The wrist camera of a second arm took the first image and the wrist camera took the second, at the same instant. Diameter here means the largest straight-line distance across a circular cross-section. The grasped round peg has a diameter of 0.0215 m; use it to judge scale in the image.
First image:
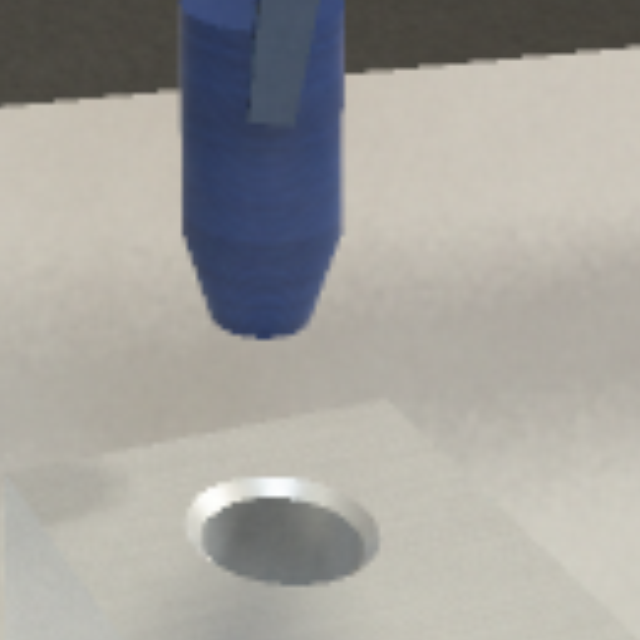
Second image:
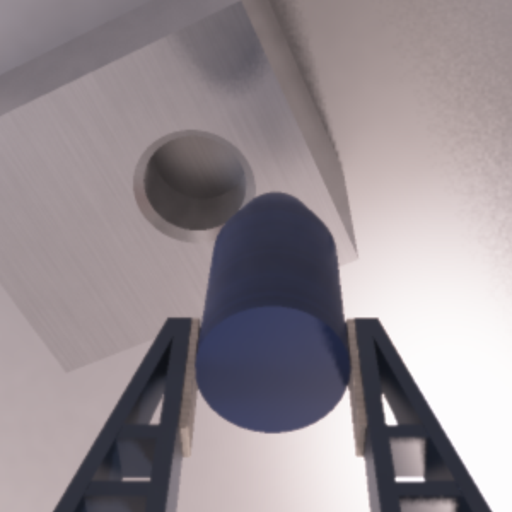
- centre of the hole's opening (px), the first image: (282, 528)
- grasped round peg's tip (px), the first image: (260, 313)
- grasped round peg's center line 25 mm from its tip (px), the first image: (261, 148)
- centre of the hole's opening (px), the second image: (194, 188)
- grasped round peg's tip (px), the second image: (275, 226)
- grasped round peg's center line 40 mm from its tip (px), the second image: (273, 346)
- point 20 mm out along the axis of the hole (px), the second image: (186, 232)
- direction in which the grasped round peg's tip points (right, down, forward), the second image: [0.01, -0.53, 0.85]
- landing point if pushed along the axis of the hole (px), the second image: (275, 176)
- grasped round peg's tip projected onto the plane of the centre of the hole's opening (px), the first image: (255, 460)
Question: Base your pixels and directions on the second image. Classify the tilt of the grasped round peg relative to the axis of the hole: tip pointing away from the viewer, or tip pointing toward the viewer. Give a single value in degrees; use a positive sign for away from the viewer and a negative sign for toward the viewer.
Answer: 1
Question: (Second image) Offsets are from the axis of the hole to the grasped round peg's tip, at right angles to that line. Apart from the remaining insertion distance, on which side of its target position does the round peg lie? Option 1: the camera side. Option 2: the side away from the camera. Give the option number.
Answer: 1
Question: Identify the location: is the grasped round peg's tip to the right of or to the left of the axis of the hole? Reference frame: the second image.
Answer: right
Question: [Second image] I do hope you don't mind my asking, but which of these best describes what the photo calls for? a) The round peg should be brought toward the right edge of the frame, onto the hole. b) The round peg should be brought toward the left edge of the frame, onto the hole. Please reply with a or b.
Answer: b
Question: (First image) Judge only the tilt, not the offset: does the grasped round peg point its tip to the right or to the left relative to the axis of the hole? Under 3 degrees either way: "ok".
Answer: ok
